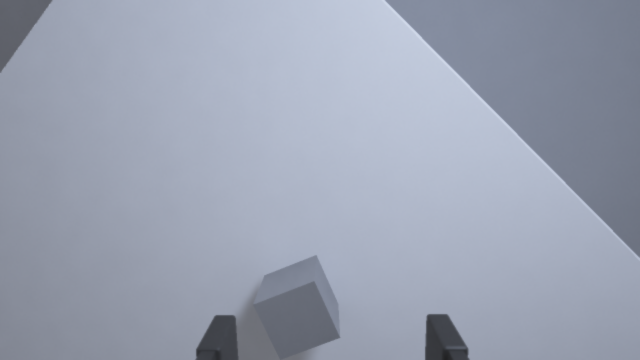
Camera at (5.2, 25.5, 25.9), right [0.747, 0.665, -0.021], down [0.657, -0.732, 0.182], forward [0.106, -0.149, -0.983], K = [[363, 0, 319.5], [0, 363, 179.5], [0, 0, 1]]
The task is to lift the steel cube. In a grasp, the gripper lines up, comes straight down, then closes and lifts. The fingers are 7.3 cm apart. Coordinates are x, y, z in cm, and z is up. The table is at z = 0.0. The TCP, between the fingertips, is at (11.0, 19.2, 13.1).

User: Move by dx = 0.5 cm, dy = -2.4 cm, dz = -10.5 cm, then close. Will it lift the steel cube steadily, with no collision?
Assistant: No.

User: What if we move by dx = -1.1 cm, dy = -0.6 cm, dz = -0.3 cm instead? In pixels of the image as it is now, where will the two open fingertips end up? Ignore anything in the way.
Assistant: (208, 327) and (392, 326)

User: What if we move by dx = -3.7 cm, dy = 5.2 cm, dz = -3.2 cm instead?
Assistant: (264, 164) and (429, 162)

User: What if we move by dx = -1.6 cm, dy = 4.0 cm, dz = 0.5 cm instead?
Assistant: (269, 244) and (475, 242)
